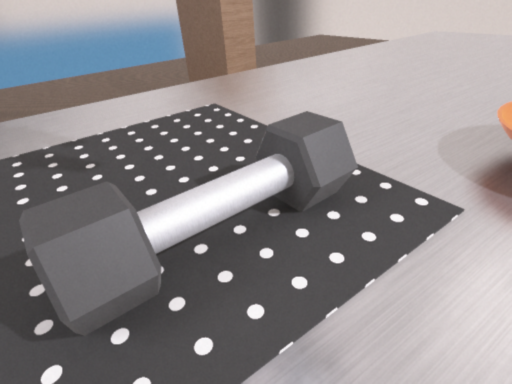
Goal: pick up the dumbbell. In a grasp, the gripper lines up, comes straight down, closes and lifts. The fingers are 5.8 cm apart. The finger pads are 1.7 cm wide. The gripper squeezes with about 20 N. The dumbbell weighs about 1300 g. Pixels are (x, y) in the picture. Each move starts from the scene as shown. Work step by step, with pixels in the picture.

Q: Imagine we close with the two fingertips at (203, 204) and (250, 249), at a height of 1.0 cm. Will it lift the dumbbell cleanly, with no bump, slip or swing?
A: Way in: clear.
The fingers overlap it by 3.0 cm from their tips.
Width at the pads: 2.4 cm
Once gripped, the pads press on it head-on.
Weight: about 1300 g
Center of mass: (219, 199), 0.1 cm horizontally from the middle of where it's gripped
The pads can hold that.
Answer: Yes

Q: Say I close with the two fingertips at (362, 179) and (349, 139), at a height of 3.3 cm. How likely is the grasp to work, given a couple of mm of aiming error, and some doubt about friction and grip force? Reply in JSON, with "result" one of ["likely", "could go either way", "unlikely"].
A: Way in: clear.
The fingers overlap it by 1.8 cm from their tips.
They meet a corner or a slope.
That's too steep for friction to hold.
Answer: {"result": "unlikely"}

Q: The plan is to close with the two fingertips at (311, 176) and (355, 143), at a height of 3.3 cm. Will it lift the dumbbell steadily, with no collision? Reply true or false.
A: Way in: a finger hits the dumbbell at (300, 145).
Answer: false

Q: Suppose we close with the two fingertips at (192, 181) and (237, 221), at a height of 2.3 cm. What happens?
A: Way in: clear.
The fingers overlap it by 1.7 cm from their tips.
Width at the pads: 2.3 cm
Once gripped, the pads press on it head-on.
Weight: about 1300 g
Center of mass: (219, 199), 0.0 cm horizontally from the middle of where it's gripped
The pads can hold that.
Answer: It's held firmly, and lifts cleanly.
